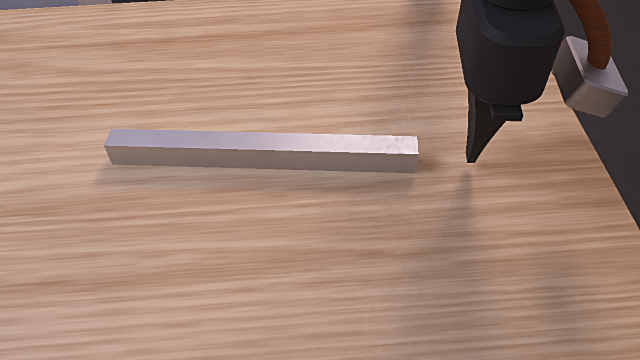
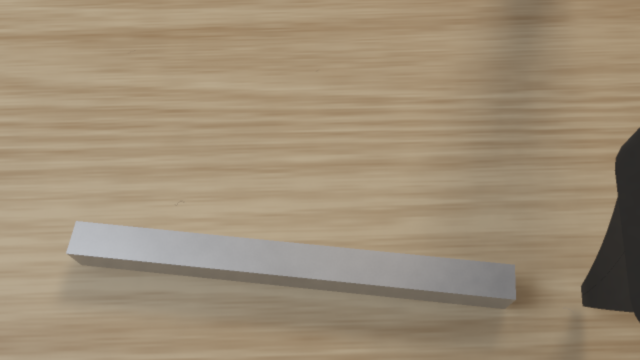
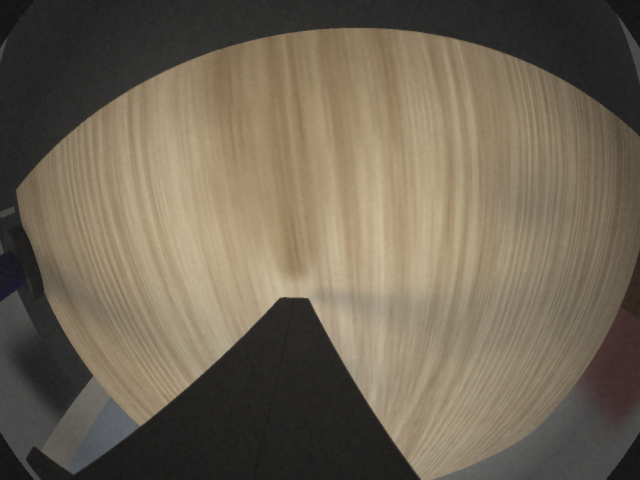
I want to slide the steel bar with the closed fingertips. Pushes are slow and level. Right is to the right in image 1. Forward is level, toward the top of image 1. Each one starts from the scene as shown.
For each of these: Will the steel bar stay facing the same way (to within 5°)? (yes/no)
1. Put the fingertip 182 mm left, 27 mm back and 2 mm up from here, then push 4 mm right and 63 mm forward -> no
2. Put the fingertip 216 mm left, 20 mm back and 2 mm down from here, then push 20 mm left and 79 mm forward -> no
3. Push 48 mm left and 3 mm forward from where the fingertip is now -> yes
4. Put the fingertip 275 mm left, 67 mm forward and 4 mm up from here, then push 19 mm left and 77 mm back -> no
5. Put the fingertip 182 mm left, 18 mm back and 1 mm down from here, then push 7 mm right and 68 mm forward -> no
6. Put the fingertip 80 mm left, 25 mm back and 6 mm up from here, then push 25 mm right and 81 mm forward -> no
